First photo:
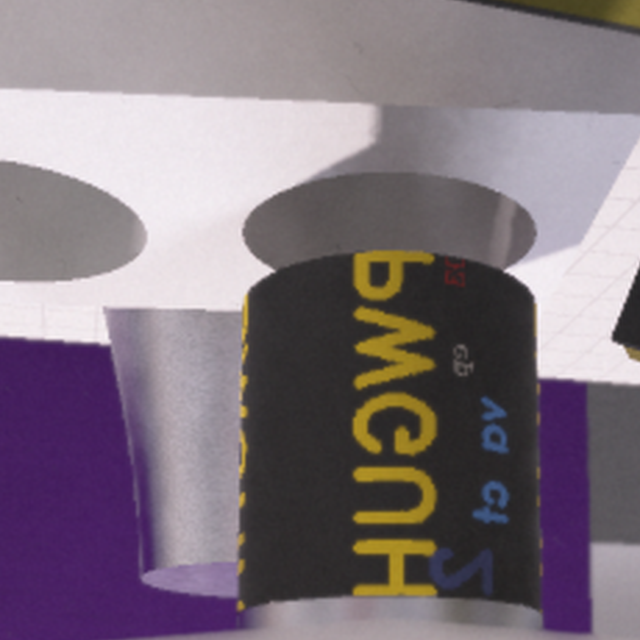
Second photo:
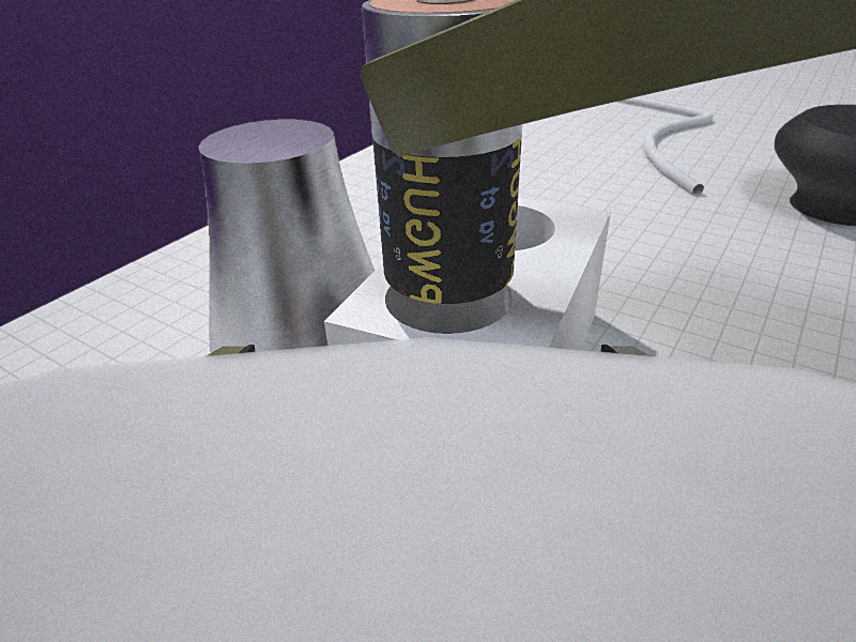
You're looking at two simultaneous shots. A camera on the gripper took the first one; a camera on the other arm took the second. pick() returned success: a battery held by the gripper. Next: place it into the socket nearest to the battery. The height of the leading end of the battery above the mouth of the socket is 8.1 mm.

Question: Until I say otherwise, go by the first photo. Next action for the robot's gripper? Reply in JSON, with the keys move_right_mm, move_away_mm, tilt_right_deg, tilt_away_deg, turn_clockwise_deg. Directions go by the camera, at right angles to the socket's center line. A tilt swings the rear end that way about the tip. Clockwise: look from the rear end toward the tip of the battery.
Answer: {"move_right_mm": 0.0, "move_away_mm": 0.1, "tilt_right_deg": 0, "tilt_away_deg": 0, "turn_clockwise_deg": 0}
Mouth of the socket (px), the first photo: (389, 239)
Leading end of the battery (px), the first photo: (389, 306)
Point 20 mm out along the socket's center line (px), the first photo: (389, 409)
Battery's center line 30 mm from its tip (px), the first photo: (389, 569)
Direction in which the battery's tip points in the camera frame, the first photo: [0.00, -0.99, 0.15]
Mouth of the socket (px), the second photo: (448, 296)
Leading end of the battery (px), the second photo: (448, 269)
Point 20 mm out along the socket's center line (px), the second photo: (447, 227)
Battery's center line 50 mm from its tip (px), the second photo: (446, 59)
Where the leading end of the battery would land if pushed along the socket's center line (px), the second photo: (448, 296)
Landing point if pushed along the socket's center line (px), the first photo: (389, 238)
